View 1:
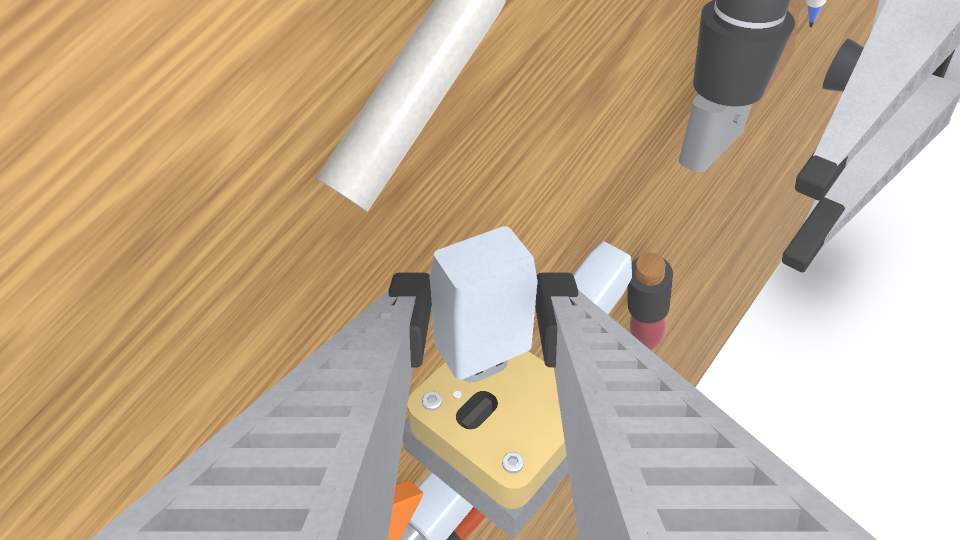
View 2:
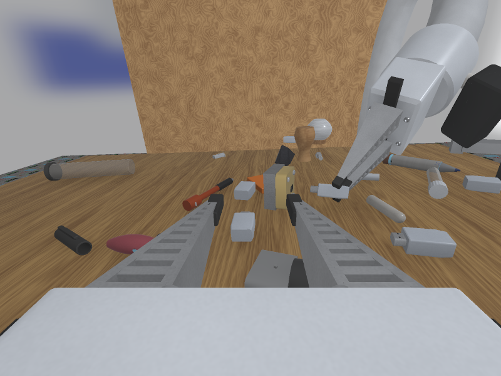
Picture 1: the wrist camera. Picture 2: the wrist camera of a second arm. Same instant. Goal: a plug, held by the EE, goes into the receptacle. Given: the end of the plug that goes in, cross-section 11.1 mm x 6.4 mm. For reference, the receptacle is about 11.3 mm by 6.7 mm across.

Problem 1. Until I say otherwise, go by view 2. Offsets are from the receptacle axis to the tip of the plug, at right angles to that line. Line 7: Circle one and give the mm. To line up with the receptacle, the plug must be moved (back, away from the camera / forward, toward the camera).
Back, away from the camera, 0.7 mm

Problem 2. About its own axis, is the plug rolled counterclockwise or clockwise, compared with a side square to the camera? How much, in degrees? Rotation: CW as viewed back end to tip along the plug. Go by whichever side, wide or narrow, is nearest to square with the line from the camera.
Hard to tell from this view: somewhere between 8° clockwise and 33° counterclockwise. I'd look again from closer, or from another side.

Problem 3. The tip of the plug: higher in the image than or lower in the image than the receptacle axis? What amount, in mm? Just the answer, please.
Higher, 1.4 mm

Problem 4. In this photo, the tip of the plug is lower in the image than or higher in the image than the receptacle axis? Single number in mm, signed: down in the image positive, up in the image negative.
-1.4

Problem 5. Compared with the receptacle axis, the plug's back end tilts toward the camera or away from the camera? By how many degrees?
Toward, 1°

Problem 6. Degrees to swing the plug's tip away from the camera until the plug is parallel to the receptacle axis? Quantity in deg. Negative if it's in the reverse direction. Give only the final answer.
-1

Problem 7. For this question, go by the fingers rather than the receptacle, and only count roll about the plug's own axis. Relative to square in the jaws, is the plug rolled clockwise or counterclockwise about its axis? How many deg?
Counterclockwise, 28°

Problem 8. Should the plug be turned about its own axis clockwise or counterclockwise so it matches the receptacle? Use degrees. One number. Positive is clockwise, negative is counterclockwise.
-22
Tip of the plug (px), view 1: (482, 366)
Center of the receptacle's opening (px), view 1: (476, 409)
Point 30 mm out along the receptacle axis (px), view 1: (476, 331)
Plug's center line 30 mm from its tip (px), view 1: (483, 270)
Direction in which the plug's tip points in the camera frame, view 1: [-0.01, 0.69, 0.73]
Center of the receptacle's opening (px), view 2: (291, 188)
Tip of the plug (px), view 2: (311, 188)
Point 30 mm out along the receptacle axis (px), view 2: (322, 191)
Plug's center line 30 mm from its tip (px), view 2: (344, 192)
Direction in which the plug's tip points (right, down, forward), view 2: [-0.92, -0.11, 0.38]
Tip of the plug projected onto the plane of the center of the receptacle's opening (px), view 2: (291, 187)
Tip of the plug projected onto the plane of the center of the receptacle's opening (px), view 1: (482, 413)
